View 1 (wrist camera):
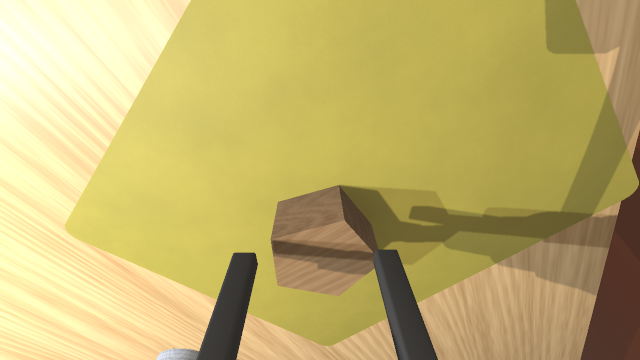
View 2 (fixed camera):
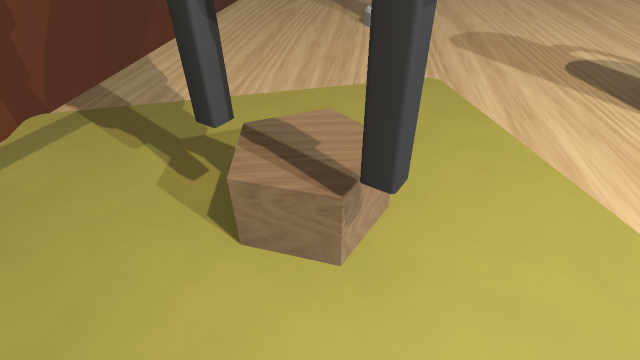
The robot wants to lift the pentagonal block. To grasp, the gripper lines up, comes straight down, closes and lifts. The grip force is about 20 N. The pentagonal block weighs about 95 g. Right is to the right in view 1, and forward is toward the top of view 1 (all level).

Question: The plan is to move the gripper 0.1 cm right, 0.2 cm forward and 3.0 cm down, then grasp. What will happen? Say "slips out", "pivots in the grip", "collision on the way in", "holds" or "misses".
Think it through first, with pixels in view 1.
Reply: Open fingertips: [266, 222] and [367, 220]
Their height above the table: 2.1 cm
Way in: clear.
The fingers overlap it by 1.8 cm from their tips.
Width at the pads: 6.0 cm
Once gripped, the pads press on it about 20° from head-on.
Weight: about 95 g
Center of mass: [322, 242], 2.3 cm horizontally from the middle of where it's gripped
The pads can hold that.
Answer: holds
